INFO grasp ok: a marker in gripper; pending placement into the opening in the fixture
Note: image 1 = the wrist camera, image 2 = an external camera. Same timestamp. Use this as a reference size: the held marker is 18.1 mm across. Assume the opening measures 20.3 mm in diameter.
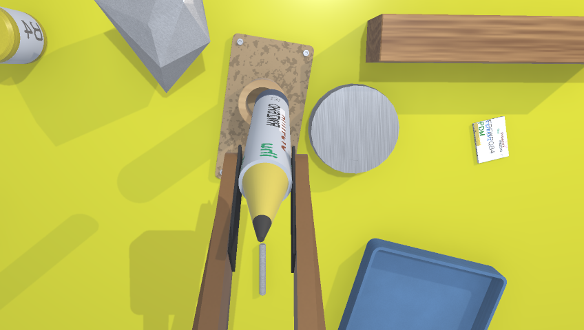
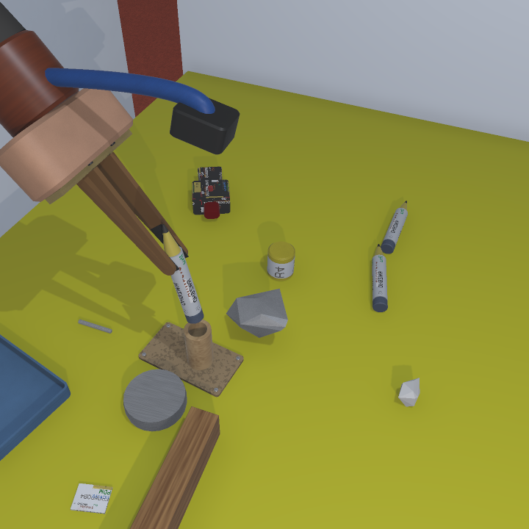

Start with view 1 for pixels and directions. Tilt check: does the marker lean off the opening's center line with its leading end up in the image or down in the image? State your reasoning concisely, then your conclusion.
Leading end at (271, 105)
50 mm back along its center line: (268, 141)
If it were straight, that would be at (273, 115)
The difference has a component of 26.5 px down in the image
At about 2.4 px/mm, that's 26.5 / 2.4 = 11.0 mm
Its rear end leans asin(11.0 / 50) = 13° that way, so its leading end points up in the image
So: up
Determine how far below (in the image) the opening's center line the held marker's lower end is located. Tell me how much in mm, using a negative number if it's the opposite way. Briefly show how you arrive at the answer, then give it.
Leading end at (271, 105), opening at (262, 104)
Gap along the axis ≈ 24.7 mm
Pushed straight in, it lands at (271, 101)
Its miss has a component of 2.8 px up in the image
Scale that way ≈ 1.7 px/mm
Offset = 2.8 / 1.7 = 1.6 mm
So: -1.6
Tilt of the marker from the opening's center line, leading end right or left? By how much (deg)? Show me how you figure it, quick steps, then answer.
Leading end at (271, 105)
50 mm back along its center line: (268, 141)
If it were straight, that would be at (273, 115)
The difference has a component of 5.3 px left
At about 2.43 px/mm, that's 5.3 / 2.43 = 2.2 mm
Its rear end leans asin(2.2 / 50) = 3° that way, so its leading end points right
So: right, 3°
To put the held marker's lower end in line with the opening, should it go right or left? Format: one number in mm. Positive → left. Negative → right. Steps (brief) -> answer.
Leading end at (271, 105), opening at (262, 104)
Gap along the axis ≈ 24.7 mm
Pushed straight in, it lands at (271, 101)
Its miss has a component of 8.6 px right
Scale that way ≈ 1.69 px/mm
Offset = 8.6 / 1.69 = 5.1 mm
So: 5.1
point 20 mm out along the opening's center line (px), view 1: (262, 107)
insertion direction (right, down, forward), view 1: [-0.05, -0.22, 0.98]
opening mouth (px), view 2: (197, 329)
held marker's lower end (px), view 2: (195, 318)
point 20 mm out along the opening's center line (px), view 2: (196, 317)
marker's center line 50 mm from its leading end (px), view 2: (182, 280)
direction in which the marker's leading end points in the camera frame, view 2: [0.17, 0.78, 0.60]
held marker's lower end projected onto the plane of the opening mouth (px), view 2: (197, 333)
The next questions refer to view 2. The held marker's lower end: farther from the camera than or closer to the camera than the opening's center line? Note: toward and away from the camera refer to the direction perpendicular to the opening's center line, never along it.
closer
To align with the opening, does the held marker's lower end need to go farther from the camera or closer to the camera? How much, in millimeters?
farther, 5.2 mm
